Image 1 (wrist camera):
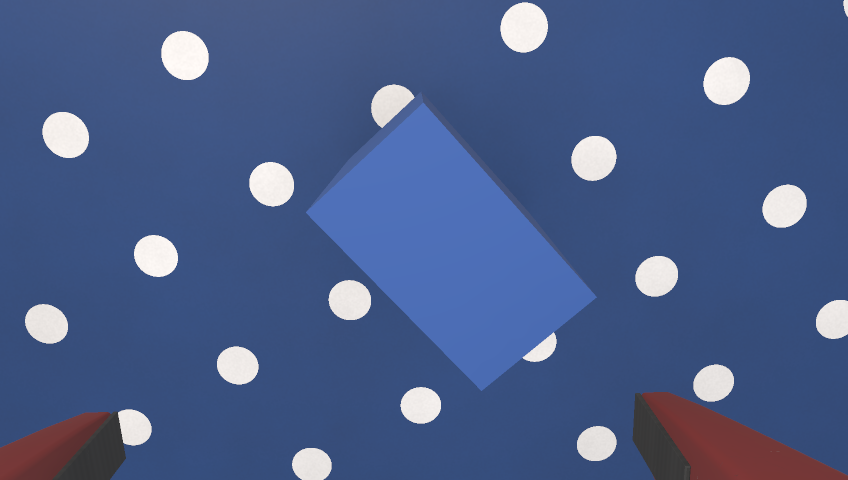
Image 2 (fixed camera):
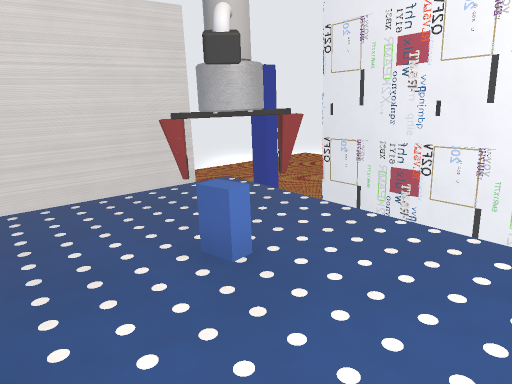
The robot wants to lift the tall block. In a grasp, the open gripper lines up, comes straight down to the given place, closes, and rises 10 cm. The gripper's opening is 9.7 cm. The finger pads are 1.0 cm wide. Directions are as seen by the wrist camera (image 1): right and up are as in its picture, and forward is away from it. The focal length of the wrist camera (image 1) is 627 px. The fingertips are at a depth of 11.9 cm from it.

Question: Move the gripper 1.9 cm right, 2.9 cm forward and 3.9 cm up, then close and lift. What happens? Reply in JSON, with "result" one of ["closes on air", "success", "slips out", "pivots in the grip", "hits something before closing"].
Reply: {"result": "success"}

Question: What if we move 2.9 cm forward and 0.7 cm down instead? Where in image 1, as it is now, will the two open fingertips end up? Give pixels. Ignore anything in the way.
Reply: (180, 425) and (592, 410)

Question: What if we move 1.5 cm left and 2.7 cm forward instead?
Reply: (115, 398) and (531, 383)

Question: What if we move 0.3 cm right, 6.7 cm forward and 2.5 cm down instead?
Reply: (242, 448) and (568, 437)

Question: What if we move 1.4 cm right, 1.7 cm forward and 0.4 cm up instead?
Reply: (223, 390) and (669, 374)
